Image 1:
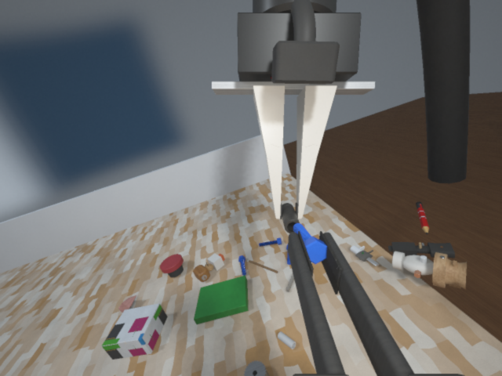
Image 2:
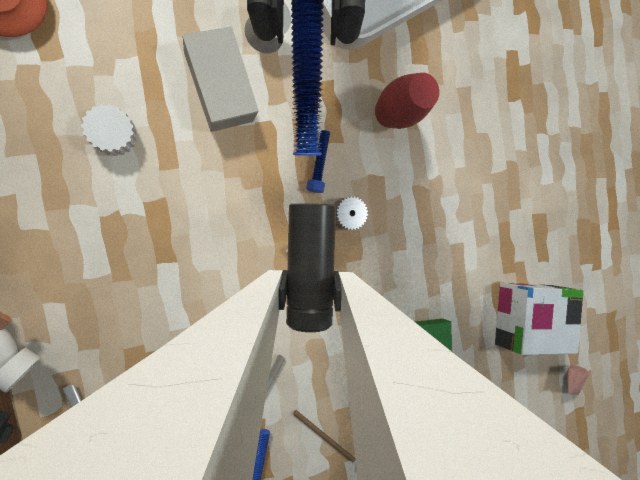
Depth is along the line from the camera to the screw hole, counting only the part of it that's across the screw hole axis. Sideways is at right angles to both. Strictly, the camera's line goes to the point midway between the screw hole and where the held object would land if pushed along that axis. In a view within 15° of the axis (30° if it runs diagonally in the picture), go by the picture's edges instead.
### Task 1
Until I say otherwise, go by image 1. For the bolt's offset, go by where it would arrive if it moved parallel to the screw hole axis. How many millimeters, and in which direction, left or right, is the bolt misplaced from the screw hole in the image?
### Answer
3.9 mm, right
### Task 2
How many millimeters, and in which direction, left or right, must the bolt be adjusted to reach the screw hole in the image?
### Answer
3.9 mm, left
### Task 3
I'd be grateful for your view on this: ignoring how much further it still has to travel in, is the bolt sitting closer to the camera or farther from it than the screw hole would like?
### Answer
closer
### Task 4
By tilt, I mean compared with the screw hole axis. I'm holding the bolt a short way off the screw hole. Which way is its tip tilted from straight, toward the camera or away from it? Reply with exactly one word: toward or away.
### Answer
away
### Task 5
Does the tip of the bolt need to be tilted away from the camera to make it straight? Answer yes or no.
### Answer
no
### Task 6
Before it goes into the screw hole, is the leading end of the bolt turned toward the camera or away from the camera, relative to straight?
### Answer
away
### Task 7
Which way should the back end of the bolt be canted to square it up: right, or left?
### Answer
It should be canted left.
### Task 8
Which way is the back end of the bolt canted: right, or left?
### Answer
It's canted right.
